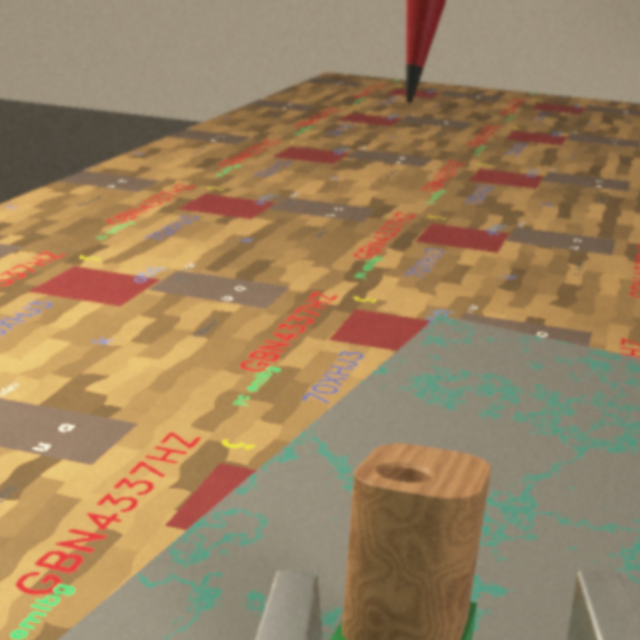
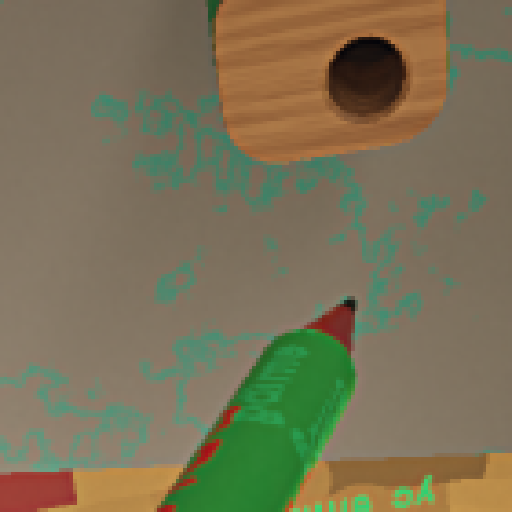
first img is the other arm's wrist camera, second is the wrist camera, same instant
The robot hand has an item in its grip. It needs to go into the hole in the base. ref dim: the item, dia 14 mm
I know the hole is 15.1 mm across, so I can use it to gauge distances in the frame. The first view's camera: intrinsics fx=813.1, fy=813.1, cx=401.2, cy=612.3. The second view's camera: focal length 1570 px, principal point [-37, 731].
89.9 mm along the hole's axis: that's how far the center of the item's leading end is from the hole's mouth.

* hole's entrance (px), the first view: [405, 472]
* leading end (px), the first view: [409, 101]
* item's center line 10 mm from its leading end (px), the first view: [417, 54]
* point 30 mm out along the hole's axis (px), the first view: [416, 365]
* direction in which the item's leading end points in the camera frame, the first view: [-0.18, 0.94, 0.29]
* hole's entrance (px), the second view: [365, 78]
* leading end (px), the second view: [351, 301]
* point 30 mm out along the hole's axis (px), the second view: [365, 123]
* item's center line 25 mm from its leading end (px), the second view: [312, 366]
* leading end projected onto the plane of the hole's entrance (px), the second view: [356, 127]
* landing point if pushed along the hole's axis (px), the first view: [376, 464]
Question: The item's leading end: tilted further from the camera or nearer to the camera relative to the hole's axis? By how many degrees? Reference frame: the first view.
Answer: 11° nearer
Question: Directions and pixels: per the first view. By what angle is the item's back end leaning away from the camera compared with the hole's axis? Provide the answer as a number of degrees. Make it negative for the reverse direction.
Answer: 11
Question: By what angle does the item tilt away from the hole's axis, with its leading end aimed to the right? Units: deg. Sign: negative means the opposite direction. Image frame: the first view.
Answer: -5
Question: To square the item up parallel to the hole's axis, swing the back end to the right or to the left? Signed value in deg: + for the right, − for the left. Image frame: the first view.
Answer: -5
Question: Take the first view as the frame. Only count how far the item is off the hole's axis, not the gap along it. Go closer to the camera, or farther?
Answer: Closer.
